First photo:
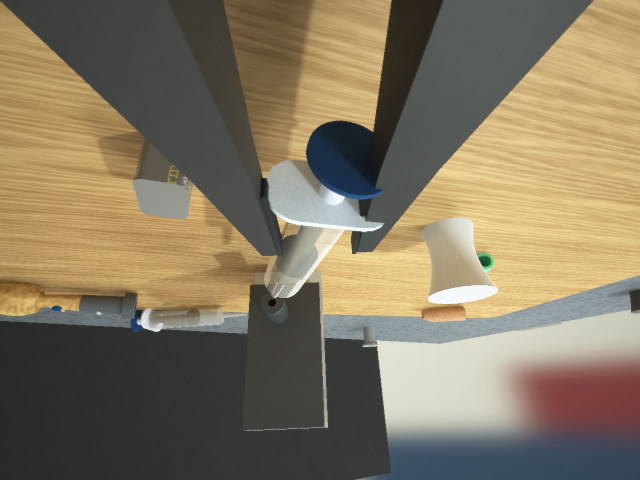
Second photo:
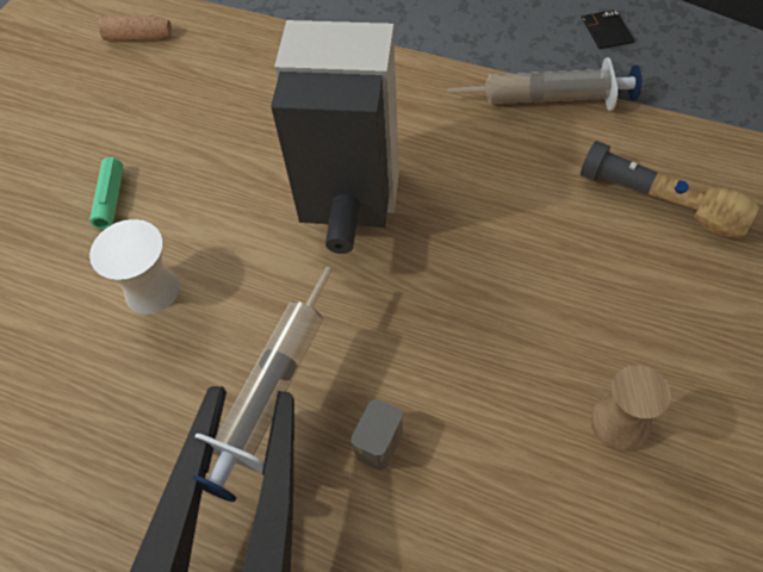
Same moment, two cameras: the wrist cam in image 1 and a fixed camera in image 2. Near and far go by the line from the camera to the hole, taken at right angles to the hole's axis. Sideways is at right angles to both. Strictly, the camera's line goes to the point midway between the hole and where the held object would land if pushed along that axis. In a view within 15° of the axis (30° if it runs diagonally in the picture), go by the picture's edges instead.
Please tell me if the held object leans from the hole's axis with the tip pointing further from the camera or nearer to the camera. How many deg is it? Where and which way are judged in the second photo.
3° nearer
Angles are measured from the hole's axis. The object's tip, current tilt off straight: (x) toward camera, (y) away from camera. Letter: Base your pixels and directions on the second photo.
x
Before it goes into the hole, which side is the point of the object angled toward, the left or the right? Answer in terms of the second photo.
It's angled toward the right.
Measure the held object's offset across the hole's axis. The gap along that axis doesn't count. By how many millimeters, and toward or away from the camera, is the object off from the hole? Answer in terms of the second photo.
1.2 mm away from the camera.
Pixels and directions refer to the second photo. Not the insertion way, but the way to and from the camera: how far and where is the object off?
1.2 mm too far from the camera
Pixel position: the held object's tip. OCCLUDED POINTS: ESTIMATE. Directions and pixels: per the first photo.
(274, 294)
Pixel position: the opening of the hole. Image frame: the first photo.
(271, 302)
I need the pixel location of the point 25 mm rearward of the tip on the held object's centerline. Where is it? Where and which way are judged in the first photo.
(283, 279)
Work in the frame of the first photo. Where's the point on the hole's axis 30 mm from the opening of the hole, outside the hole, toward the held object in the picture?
(262, 285)
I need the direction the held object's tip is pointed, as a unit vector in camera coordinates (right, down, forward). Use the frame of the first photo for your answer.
[-0.28, 0.42, 0.86]
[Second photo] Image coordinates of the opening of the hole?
(339, 246)
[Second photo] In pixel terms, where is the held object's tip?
(329, 268)
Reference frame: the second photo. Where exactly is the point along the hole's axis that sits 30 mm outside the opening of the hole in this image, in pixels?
(330, 301)
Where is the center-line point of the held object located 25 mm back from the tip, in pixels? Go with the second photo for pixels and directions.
(305, 312)
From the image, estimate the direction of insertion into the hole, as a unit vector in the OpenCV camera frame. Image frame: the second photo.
[0.10, -0.85, 0.52]
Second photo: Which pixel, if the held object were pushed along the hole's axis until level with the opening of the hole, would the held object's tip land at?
(332, 247)
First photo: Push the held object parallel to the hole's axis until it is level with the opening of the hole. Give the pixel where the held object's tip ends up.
(277, 301)
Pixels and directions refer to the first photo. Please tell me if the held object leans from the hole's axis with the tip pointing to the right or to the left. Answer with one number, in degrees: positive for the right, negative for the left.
-15
